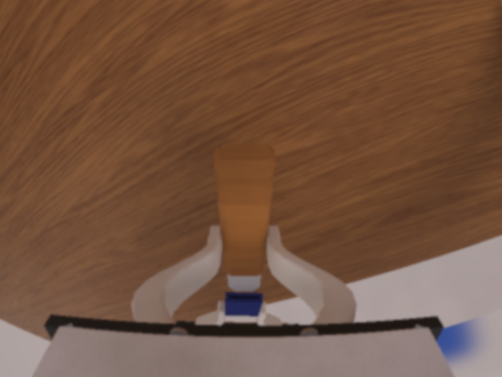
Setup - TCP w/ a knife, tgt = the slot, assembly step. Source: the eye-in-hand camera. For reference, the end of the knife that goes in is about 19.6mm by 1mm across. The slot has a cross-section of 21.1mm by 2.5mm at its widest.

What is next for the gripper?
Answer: Swing the knife's tail end 3° right and 3° to the far side, pivoting on its tip. Move the knife 1 mm right. Then slide it straight in.
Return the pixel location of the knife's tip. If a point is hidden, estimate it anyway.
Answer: [244, 290]
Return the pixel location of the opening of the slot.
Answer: [244, 297]
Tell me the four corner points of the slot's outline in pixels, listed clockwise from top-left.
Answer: [228, 295], [259, 296], [259, 299], [228, 298]
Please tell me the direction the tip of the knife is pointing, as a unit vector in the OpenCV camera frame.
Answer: [-0.01, 0.50, 0.87]
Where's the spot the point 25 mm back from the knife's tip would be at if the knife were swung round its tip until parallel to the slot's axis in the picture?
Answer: [246, 273]
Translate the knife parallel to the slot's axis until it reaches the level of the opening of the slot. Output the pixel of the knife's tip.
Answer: [243, 297]
